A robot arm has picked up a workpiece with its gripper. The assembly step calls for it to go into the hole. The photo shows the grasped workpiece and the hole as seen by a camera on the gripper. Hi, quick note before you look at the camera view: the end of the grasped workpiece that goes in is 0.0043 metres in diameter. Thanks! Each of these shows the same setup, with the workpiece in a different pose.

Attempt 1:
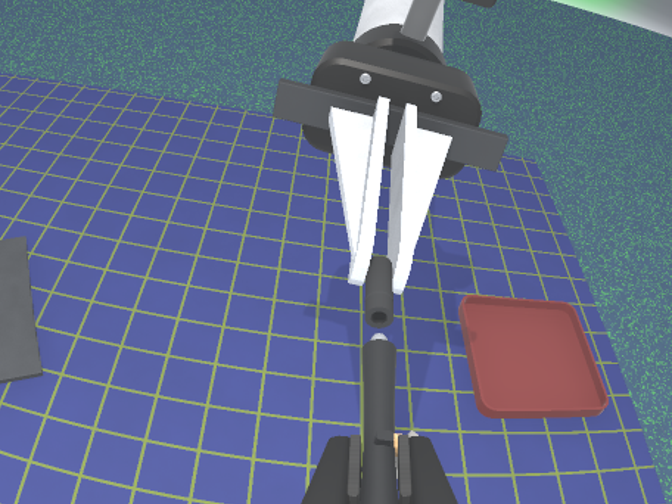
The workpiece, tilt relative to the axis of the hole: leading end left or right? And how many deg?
0°
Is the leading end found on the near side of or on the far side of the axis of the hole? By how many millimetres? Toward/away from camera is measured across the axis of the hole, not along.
0.0 mm
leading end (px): [379, 337]

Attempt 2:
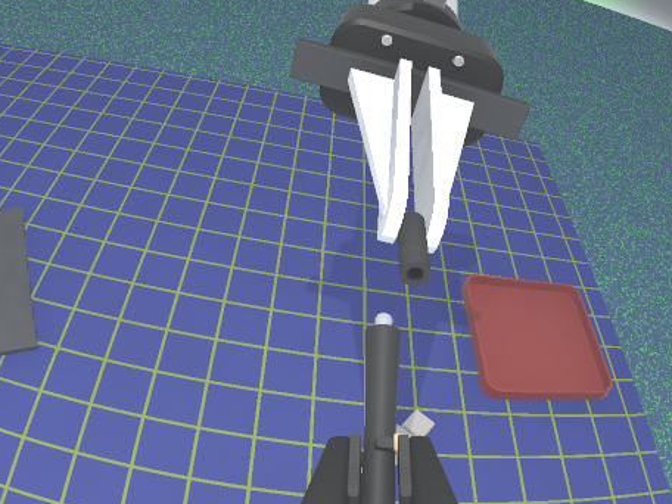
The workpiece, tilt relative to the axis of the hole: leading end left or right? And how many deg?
right, 3°
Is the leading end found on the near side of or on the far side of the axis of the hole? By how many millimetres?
far side, 5.5 mm
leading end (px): [383, 316]

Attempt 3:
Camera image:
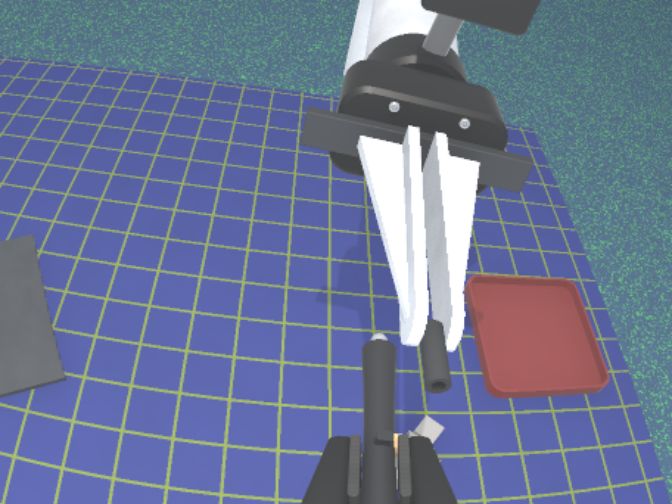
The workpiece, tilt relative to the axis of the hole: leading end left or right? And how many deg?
right, 1°
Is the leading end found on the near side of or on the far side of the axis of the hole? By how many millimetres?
near side, 26.6 mm
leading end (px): [379, 337]

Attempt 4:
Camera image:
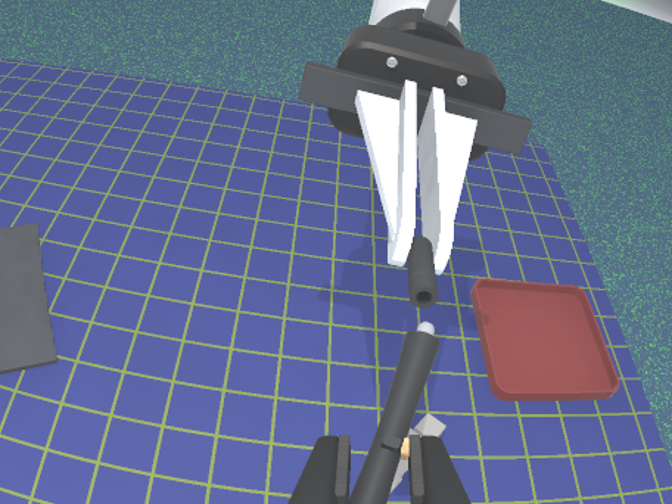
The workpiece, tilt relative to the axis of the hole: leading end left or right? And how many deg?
right, 18°
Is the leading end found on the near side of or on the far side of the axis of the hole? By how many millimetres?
near side, 3.6 mm
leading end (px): [427, 326]

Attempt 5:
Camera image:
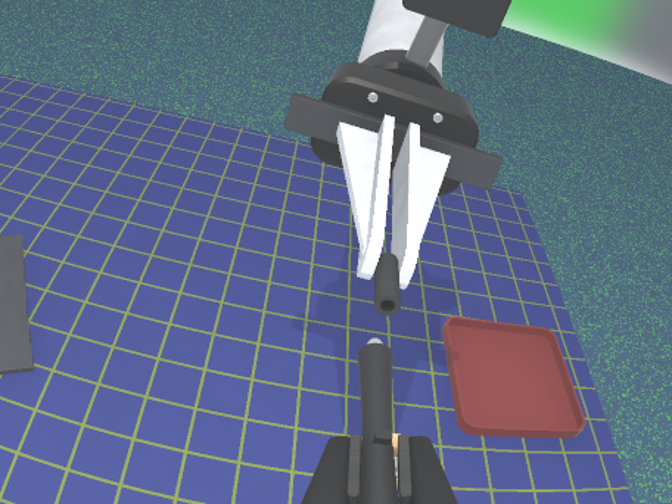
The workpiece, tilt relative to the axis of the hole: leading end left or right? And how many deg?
left, 1°
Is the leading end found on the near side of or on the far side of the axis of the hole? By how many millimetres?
near side, 4.9 mm
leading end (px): [374, 342]

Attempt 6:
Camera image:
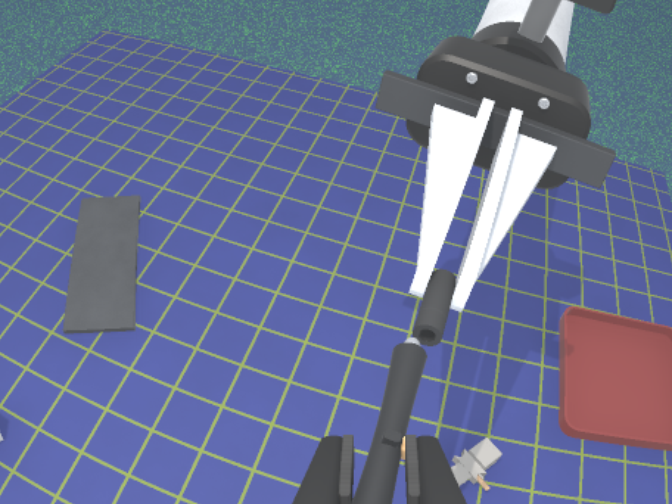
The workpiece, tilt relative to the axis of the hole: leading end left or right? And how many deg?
left, 3°
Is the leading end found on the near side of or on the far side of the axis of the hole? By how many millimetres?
far side, 2.1 mm
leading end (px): [412, 342]

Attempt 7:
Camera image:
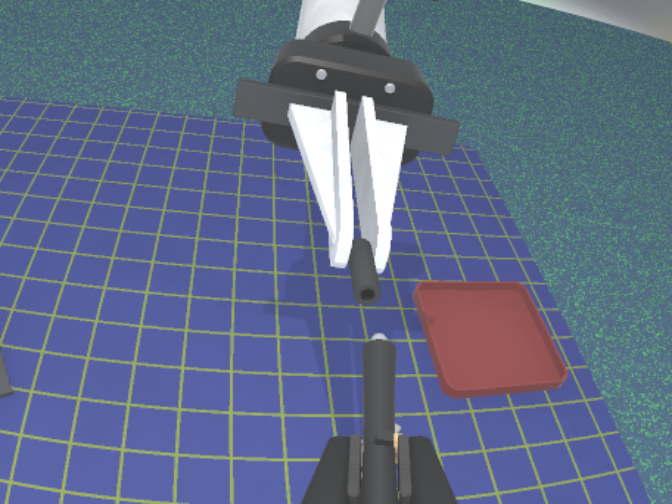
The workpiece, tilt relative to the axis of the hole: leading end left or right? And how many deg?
right, 8°
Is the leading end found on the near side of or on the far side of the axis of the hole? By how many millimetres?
near side, 1.6 mm
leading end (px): [379, 337]
